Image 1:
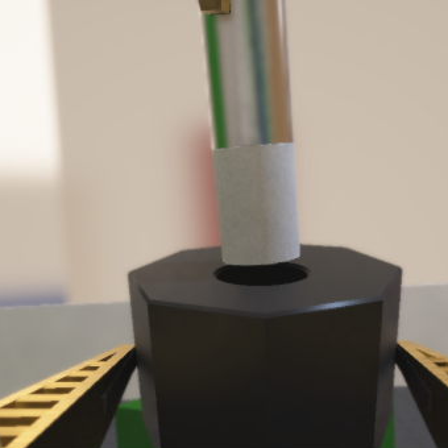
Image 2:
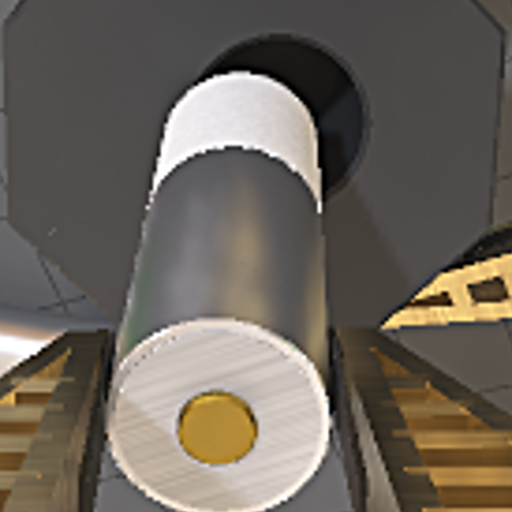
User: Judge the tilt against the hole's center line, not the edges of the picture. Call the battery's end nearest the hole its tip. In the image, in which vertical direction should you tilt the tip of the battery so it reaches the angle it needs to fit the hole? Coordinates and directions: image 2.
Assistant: Down
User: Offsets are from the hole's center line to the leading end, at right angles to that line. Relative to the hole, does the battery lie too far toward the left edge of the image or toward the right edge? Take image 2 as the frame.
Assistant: It lies too far toward the left edge.
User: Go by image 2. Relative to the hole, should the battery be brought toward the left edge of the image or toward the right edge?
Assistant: It should be brought toward the right edge.
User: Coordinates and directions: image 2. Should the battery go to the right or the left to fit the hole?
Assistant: It should go to the right.
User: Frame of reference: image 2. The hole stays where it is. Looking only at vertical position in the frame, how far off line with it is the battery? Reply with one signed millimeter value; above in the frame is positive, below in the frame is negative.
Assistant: -2 mm
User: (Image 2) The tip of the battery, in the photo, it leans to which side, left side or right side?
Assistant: right
